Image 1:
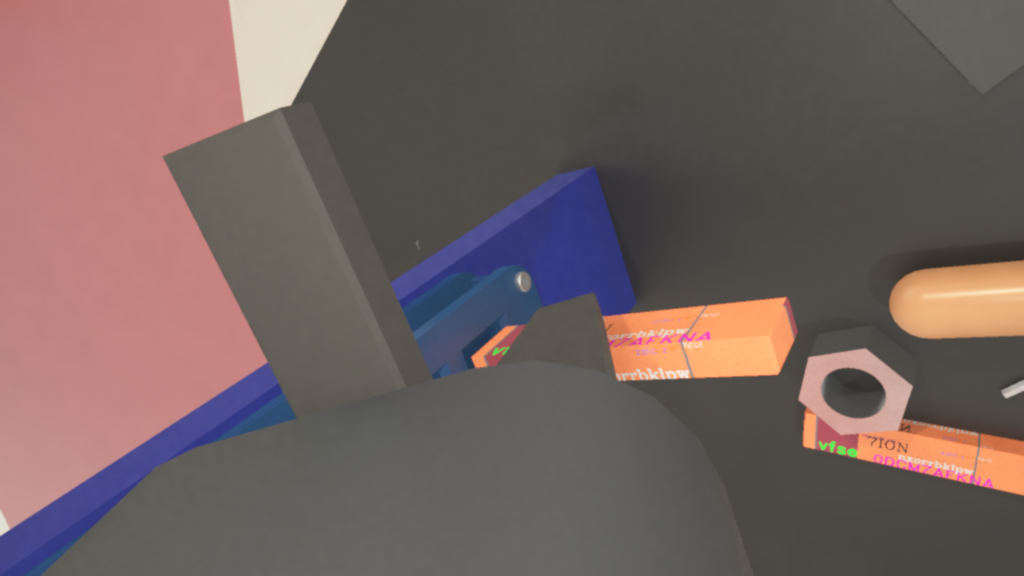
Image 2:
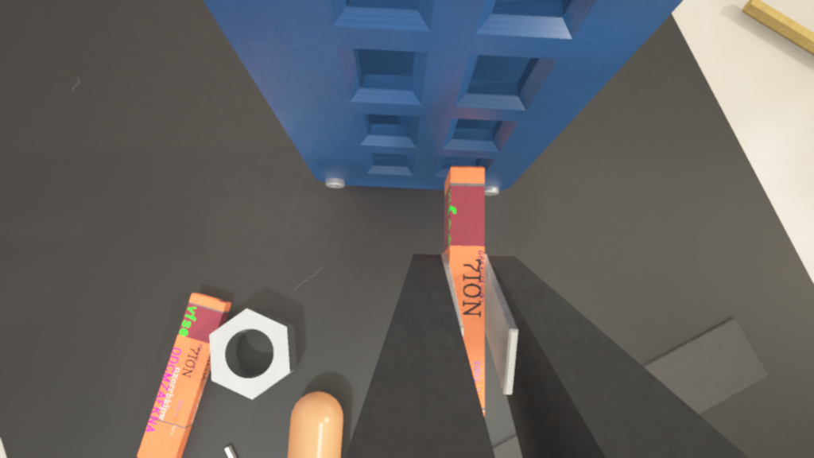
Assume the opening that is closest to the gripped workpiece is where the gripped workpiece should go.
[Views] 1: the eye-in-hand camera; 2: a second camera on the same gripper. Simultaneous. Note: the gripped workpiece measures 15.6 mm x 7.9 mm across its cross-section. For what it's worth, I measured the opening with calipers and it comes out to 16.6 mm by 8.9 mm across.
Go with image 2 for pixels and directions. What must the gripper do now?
Move the gripped workpiece 2.2 mm to the far side. Then slide it straight in.
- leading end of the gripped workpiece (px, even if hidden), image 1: (493, 355)
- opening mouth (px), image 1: (492, 351)
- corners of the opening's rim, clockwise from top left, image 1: (467, 352), (504, 321), (515, 351), (480, 384)
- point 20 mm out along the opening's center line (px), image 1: (557, 348)
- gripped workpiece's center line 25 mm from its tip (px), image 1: (577, 349)
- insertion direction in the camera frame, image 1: [-0.79, 0.09, 0.61]
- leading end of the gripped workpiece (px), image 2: (463, 173)
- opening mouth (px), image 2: (462, 168)
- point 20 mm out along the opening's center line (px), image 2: (459, 247)
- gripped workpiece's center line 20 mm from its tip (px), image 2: (463, 254)
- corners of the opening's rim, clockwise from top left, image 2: (447, 158), (485, 160), (475, 177), (442, 175)
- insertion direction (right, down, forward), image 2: [0.05, -0.99, 0.14]
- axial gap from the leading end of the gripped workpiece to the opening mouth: 1.9 mm
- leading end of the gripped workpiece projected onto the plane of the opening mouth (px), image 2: (463, 166)
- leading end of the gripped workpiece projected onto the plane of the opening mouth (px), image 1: (487, 355)
